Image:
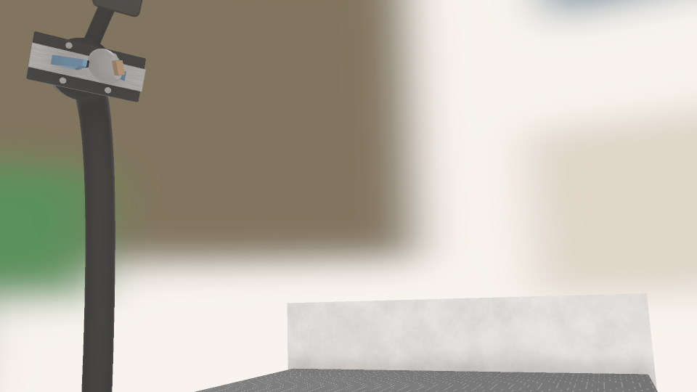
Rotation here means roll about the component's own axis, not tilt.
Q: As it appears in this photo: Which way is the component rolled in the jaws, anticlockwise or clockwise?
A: anticlockwise
